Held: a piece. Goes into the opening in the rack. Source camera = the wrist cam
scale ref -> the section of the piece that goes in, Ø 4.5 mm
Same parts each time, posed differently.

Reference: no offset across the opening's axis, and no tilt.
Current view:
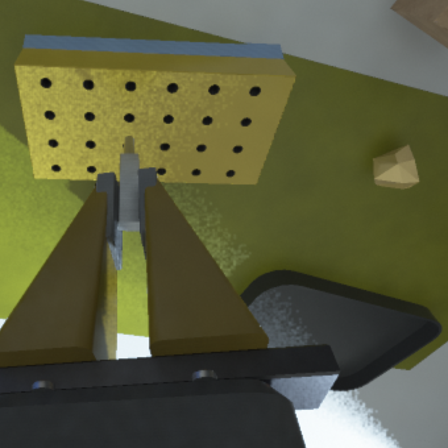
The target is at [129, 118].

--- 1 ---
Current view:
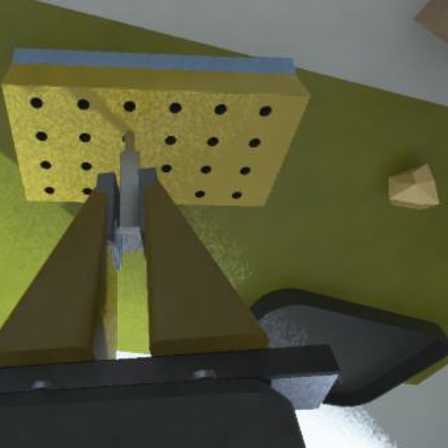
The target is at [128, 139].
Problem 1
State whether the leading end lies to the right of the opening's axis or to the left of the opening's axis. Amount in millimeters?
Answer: 0.9 mm right
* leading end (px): [129, 134]

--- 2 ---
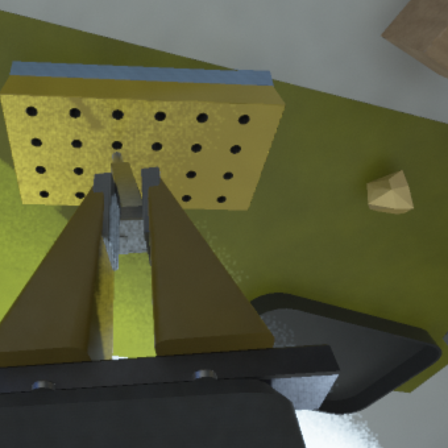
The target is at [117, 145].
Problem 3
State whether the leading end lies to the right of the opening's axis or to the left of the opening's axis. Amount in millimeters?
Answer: 0.1 mm right
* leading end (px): [116, 156]

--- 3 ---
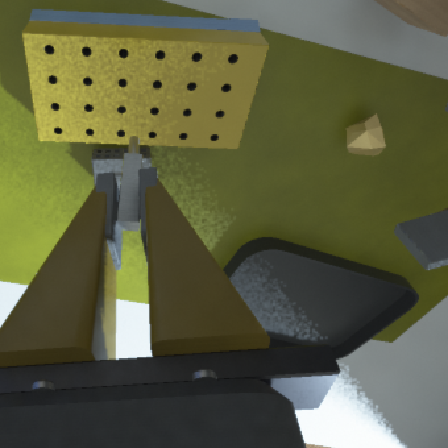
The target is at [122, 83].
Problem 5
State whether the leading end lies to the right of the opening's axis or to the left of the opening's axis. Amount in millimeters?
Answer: 6.8 mm right
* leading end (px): [134, 139]

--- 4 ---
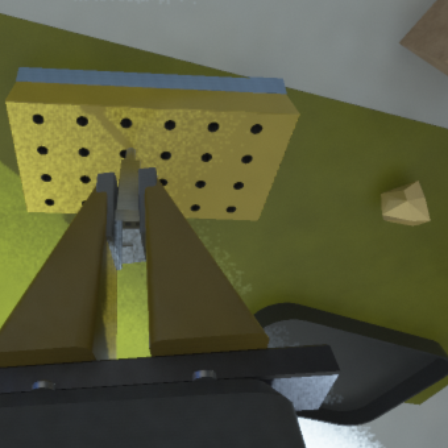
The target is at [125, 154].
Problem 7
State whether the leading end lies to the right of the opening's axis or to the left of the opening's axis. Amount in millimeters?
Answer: 2.8 mm right
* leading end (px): [131, 151]

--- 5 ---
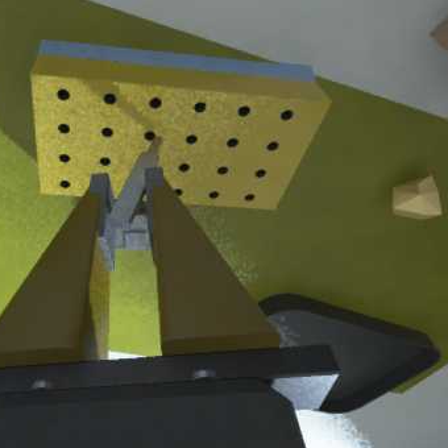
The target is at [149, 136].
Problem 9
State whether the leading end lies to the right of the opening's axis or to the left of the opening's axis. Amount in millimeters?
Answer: 3.6 mm right
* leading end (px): [158, 139]

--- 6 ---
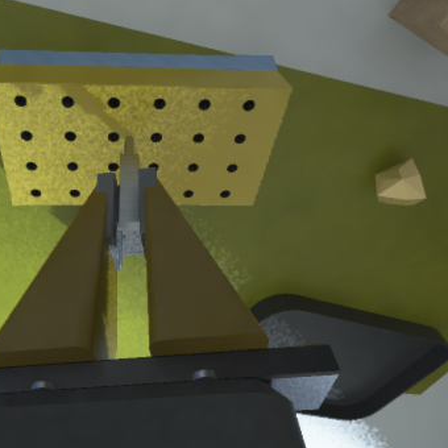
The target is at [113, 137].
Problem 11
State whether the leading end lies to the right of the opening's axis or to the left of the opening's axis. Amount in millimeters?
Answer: 6.9 mm right
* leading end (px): [129, 139]

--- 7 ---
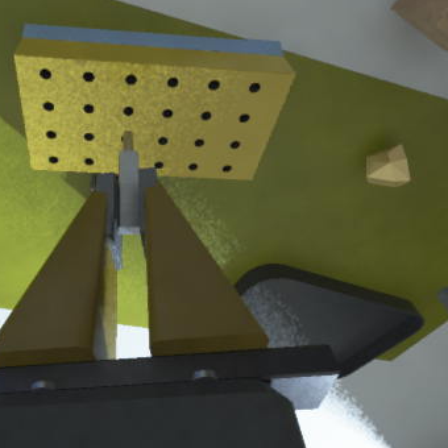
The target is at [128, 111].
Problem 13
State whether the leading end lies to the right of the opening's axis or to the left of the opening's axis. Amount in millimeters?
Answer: 0.2 mm left
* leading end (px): [128, 134]
